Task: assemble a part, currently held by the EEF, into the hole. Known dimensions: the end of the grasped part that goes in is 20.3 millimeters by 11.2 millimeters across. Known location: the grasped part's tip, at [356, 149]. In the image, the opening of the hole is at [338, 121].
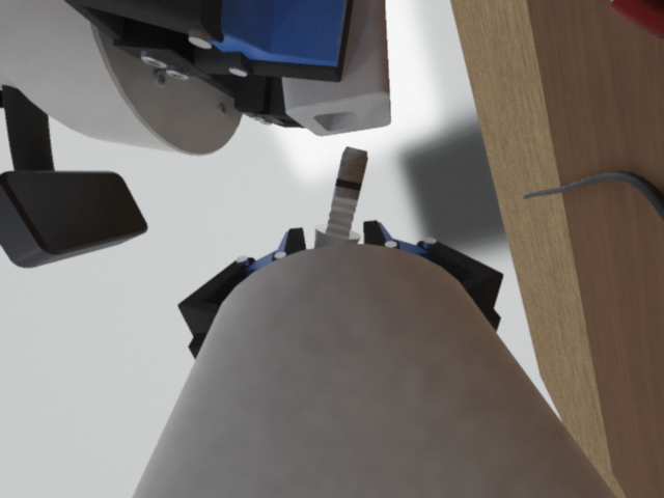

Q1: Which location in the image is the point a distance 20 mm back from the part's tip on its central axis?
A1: [346, 195]
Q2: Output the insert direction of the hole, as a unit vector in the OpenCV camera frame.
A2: [-0.10, -0.98, -0.18]
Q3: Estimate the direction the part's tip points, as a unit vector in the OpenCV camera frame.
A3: [0.21, -0.93, -0.29]
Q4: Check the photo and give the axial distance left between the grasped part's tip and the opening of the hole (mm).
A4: 6.8
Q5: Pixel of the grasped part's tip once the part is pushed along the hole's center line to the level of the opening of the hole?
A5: [355, 133]
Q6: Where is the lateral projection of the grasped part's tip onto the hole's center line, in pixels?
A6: [340, 141]
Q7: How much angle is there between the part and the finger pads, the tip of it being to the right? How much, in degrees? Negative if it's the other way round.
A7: 18
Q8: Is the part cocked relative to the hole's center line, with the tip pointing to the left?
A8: No
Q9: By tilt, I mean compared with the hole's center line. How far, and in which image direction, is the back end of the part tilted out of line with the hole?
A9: 18° to the left
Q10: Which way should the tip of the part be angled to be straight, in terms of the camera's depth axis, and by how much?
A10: Away from the camera, 6°
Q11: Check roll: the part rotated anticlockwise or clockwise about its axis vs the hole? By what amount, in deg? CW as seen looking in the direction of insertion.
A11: 9° clockwise
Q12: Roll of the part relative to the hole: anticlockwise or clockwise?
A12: Clockwise
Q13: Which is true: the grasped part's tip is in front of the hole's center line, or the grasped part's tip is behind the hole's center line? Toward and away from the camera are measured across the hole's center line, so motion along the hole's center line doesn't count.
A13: Behind
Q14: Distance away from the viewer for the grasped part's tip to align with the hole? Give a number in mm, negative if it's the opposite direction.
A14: -20.4
